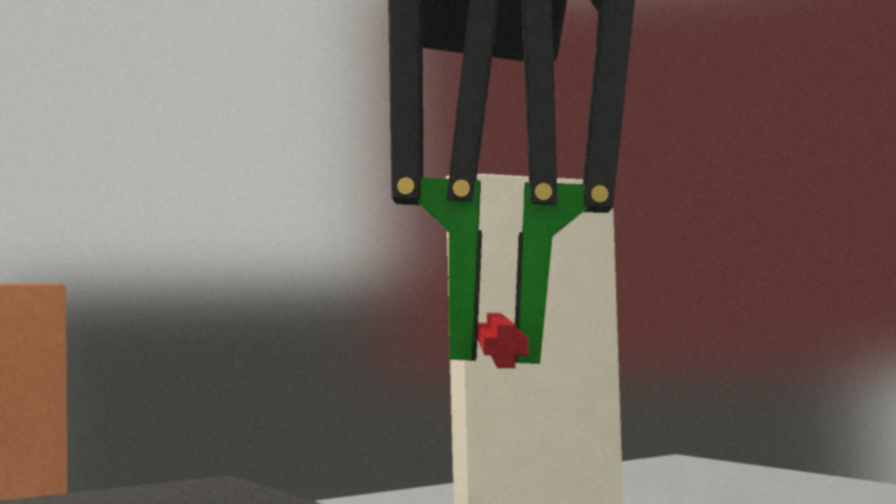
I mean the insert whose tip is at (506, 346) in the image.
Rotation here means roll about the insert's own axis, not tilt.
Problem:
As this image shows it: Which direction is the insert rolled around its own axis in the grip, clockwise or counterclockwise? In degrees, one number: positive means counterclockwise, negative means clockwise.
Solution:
2
